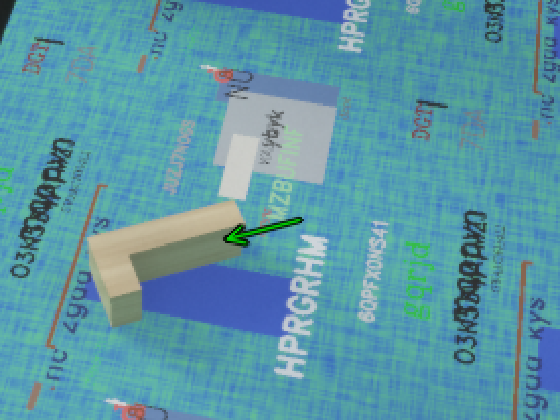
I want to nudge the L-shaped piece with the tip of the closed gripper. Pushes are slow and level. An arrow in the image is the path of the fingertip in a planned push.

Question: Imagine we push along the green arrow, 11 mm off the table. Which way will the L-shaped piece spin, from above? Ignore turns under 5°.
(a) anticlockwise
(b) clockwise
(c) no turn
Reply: c
